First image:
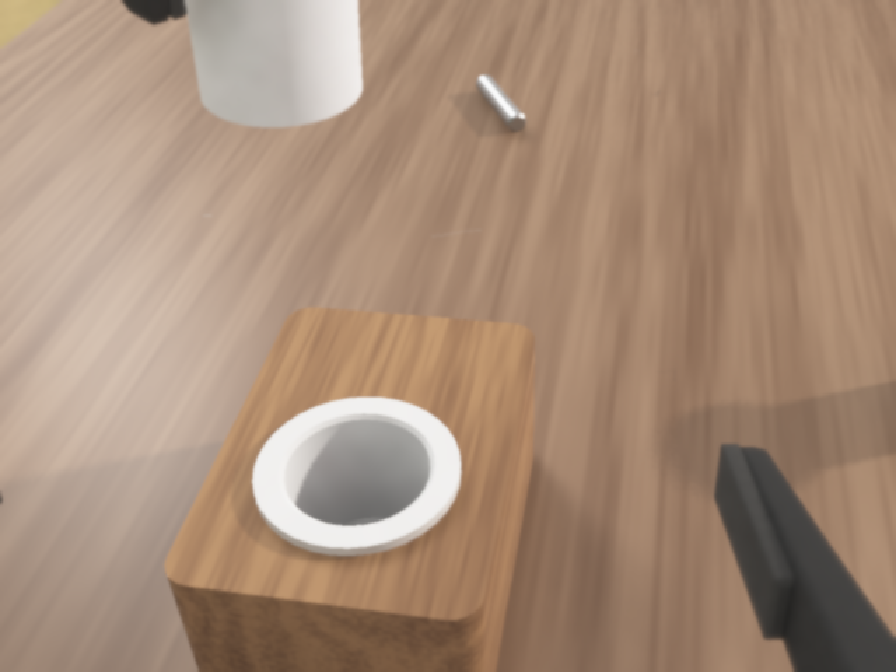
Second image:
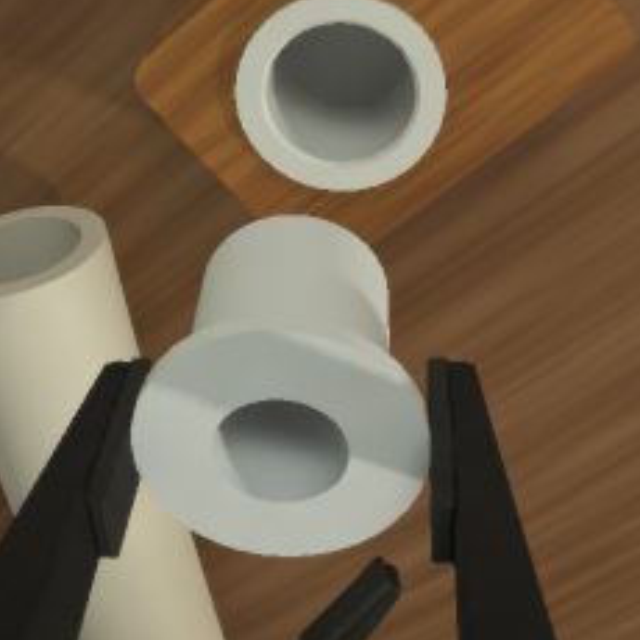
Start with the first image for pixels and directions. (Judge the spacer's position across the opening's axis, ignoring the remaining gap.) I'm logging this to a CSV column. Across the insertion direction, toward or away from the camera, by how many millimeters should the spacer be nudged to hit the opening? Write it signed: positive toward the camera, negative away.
1

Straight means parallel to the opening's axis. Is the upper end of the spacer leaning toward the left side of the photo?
No

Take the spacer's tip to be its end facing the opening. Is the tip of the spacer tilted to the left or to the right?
The tip is tilted to the left.

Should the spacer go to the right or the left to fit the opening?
It should go to the right.
